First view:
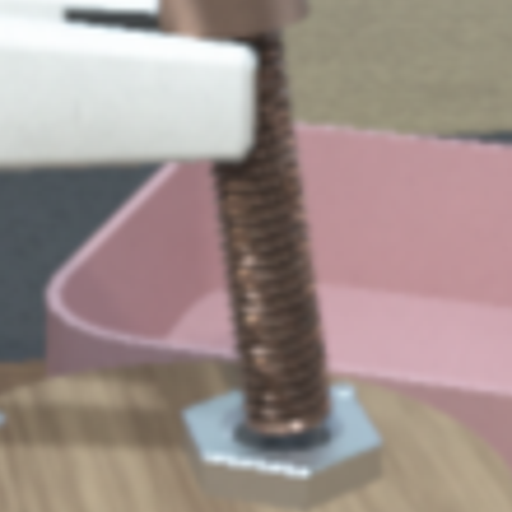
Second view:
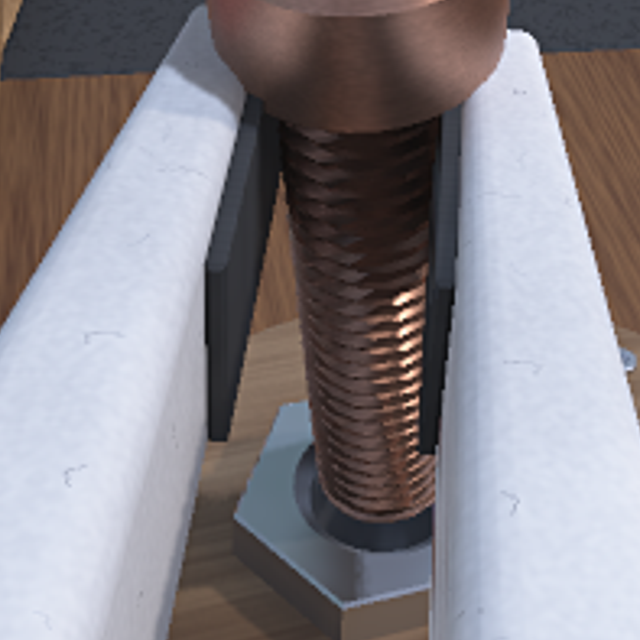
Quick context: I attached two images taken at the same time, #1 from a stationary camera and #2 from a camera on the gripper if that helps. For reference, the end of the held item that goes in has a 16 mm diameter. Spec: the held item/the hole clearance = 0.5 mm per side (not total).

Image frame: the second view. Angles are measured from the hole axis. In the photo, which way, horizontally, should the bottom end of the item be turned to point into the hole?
Left
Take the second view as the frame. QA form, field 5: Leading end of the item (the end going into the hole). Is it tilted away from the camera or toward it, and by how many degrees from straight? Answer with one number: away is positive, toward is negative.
9°
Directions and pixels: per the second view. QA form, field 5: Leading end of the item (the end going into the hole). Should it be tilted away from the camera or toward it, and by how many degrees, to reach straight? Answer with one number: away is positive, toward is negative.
-9°
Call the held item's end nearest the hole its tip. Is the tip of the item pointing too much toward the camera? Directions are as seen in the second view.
No
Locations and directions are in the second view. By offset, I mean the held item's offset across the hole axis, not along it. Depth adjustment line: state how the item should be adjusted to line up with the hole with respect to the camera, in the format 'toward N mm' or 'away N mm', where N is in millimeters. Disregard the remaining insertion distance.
toward 1.2 mm
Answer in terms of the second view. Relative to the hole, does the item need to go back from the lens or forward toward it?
Forward toward the lens, 1.2 mm.
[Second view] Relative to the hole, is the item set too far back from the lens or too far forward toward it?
Too far back from the lens, 1.2 mm.
